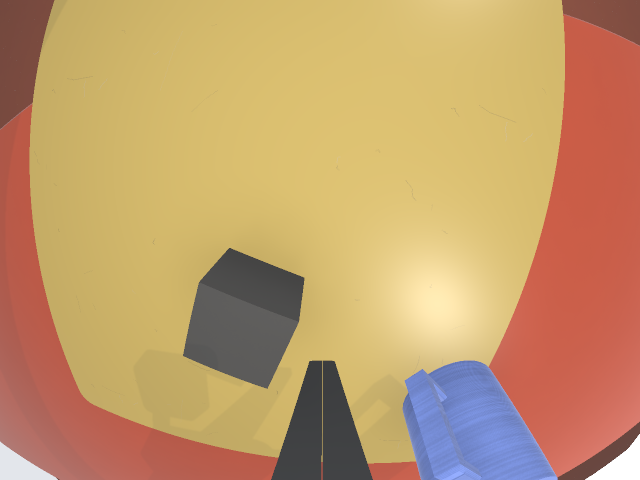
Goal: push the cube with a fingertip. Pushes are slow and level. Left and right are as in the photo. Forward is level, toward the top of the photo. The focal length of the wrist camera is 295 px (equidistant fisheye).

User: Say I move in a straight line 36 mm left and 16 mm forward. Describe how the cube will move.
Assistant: It slides along with almost no turn.
